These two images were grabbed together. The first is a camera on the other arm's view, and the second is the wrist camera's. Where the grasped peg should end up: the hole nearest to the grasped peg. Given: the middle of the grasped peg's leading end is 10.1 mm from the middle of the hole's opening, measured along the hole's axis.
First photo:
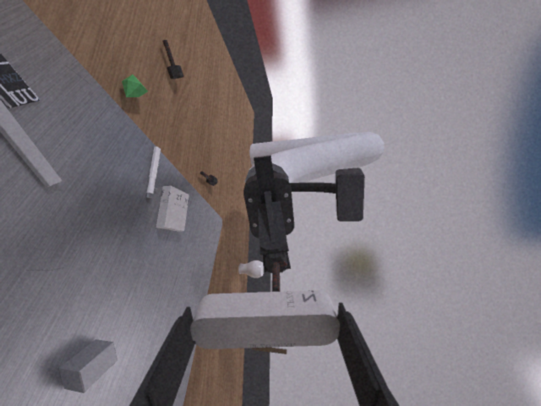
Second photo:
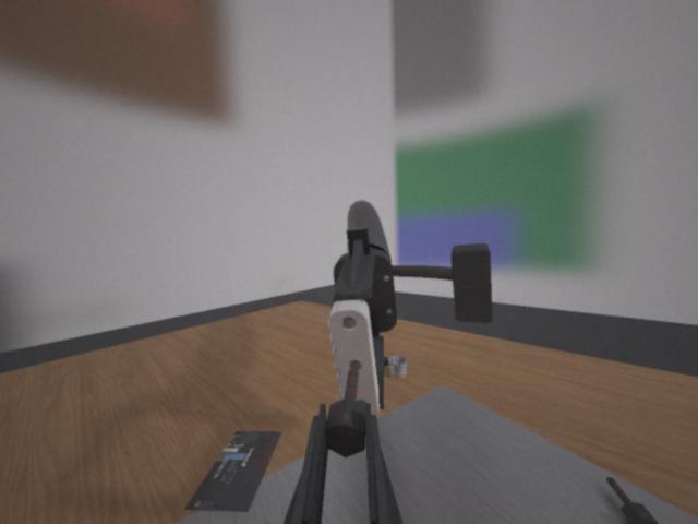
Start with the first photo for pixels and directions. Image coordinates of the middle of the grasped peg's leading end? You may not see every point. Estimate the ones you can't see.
[276, 291]

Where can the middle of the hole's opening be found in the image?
[270, 304]

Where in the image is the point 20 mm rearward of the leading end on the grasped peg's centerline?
[276, 270]

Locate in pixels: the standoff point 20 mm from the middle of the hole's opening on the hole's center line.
[270, 280]

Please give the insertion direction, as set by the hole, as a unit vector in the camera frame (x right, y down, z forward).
[0.00, 0.32, -0.95]

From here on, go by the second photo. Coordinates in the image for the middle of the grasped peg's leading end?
[353, 372]

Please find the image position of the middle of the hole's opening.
[355, 366]

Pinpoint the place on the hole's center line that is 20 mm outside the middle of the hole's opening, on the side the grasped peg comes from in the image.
[352, 393]

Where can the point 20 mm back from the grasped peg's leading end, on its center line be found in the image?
[349, 402]

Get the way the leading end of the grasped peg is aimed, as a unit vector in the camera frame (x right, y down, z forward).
[0.11, -0.23, 0.97]

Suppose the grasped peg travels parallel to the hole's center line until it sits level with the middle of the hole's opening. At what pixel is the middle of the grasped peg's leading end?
[354, 360]

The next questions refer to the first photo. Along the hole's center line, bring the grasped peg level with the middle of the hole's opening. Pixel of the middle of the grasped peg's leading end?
[276, 304]

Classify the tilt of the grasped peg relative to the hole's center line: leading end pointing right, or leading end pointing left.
Left
